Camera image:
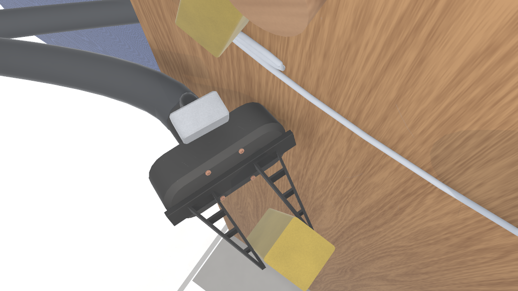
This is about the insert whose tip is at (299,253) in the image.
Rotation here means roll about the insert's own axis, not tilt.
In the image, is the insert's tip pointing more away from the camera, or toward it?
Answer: Toward

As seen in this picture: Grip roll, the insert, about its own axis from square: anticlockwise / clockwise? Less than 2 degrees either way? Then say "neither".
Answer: Anticlockwise

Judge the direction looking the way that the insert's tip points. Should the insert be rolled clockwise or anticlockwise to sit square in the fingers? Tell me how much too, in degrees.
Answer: 19 degrees anticlockwise

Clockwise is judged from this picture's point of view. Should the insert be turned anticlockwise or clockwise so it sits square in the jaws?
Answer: Clockwise
